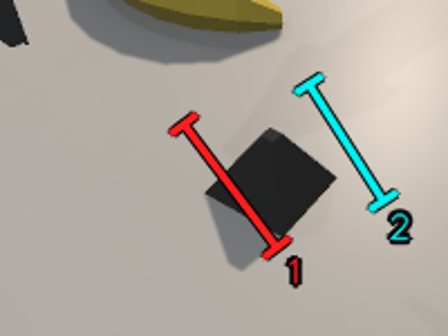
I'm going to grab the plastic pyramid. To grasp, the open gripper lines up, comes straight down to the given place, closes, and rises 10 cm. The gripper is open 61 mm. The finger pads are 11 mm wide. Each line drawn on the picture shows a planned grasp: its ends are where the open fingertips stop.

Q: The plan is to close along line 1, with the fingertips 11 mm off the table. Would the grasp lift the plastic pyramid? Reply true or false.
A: false
